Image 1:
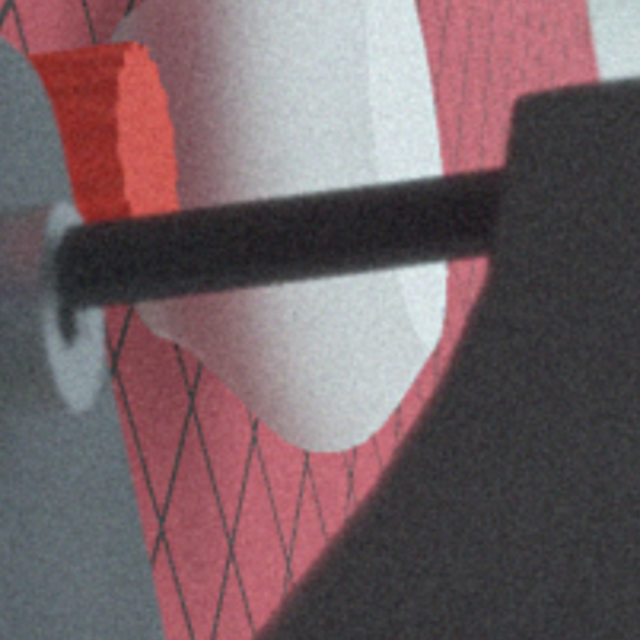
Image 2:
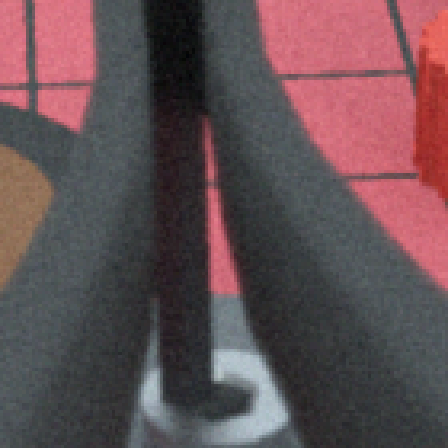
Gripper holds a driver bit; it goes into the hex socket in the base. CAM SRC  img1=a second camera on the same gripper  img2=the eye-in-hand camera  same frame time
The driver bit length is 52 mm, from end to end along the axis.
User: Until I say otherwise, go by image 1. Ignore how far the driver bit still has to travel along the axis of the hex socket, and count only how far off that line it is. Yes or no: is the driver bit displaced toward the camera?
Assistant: Yes
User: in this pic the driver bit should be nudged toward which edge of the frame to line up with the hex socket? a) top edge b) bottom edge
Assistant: b
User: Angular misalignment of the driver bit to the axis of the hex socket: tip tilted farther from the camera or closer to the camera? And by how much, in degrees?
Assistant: Farther, 4°
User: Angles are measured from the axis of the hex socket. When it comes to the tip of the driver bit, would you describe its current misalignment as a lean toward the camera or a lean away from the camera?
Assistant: Away
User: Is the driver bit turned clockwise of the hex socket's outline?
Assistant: No.
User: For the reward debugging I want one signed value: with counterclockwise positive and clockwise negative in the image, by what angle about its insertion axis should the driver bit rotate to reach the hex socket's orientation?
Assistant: -11°
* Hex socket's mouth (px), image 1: [72, 305]
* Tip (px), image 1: [67, 268]
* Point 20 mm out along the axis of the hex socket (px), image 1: [442, 257]
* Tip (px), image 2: [187, 393]
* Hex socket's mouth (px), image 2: [219, 396]
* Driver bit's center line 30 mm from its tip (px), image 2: [172, 42]
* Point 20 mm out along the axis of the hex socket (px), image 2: [220, 161]
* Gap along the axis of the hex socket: 0.0003 m
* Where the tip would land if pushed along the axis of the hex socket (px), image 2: [187, 396]
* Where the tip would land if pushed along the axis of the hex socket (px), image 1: [63, 269]
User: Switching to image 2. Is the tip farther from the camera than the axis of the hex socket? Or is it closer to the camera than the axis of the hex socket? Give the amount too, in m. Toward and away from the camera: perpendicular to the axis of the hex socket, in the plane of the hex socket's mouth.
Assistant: Closer, 0.0001 m
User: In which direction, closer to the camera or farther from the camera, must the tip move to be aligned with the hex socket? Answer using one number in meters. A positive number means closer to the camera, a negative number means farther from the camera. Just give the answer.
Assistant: -0.0001
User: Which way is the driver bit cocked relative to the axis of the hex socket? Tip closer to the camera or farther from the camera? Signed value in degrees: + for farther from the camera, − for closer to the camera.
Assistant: 3
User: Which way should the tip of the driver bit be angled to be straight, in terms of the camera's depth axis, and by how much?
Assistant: Toward the camera, 3°
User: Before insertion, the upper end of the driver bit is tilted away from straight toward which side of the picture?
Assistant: Left
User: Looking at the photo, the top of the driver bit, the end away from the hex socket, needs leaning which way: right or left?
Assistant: right
